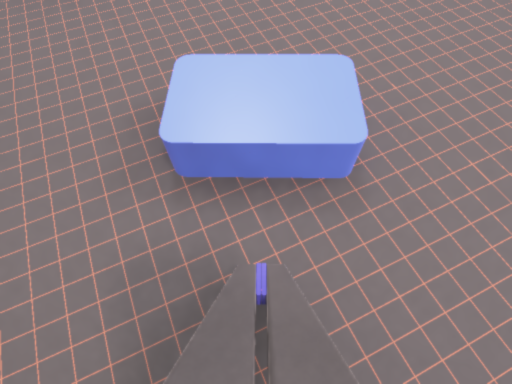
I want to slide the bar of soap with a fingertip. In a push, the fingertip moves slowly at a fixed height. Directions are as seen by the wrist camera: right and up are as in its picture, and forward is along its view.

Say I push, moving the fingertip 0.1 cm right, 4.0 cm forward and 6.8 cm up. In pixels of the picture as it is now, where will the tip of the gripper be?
(261, 115)

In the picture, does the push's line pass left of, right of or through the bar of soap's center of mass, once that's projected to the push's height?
Through it

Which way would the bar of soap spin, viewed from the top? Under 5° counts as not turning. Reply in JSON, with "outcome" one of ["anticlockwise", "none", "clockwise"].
{"outcome": "none"}

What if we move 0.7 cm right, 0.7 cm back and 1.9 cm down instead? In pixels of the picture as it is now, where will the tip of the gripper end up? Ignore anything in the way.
(282, 325)

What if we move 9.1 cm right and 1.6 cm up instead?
(498, 226)
